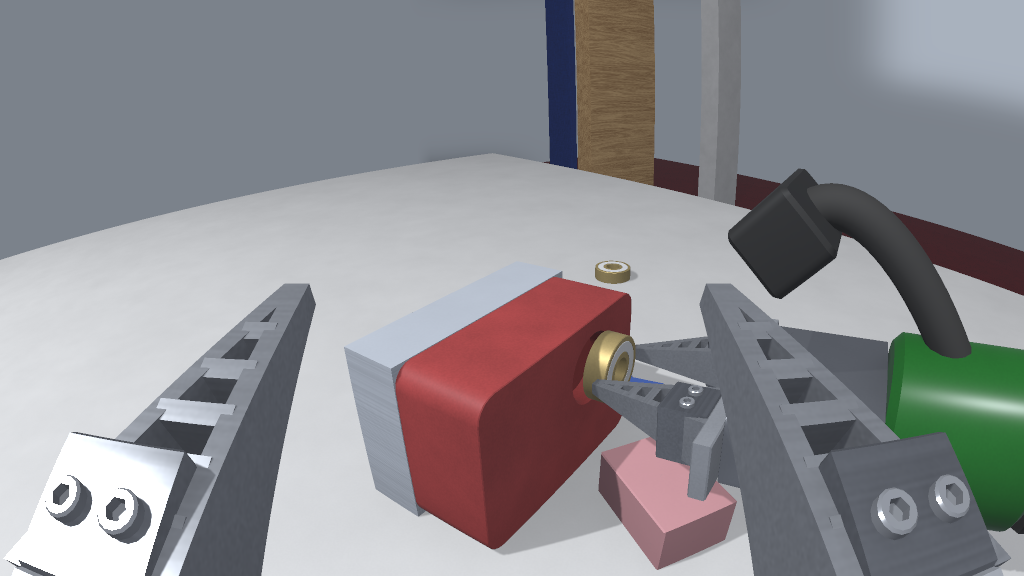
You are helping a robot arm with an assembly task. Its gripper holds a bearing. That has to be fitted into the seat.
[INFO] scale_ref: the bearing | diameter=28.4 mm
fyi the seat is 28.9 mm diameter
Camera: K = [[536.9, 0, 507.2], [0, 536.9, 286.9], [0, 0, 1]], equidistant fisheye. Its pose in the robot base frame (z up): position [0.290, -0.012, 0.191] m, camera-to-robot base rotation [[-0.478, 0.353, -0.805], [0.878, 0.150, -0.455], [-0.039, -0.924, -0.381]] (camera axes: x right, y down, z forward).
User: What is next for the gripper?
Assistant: Shift the bearing 2 mm down in the image and 3 mm closer to the camera. Then guide it straight in.
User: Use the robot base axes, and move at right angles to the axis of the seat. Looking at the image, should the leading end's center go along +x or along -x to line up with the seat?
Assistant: +x
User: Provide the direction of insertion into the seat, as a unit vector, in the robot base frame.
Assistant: [-0.15, -0.99, 0.00]
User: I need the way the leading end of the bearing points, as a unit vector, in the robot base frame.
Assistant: [-0.15, -0.99, -0.01]
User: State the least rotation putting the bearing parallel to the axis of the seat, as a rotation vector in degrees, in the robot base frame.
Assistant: [-1, 0, 0]
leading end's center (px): (600, 364)
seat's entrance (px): (592, 368)
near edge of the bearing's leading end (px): (586, 360)
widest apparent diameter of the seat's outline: 72 px
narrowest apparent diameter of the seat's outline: 29 px
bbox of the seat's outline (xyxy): [573, 332, 609, 402]
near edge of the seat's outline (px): (577, 363)
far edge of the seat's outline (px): (605, 371)
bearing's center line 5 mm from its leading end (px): (611, 367)
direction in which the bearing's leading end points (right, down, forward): [-0.80, -0.19, 0.57]
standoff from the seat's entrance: 1 mm
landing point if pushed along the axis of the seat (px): (597, 363)
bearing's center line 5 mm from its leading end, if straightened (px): (611, 368)
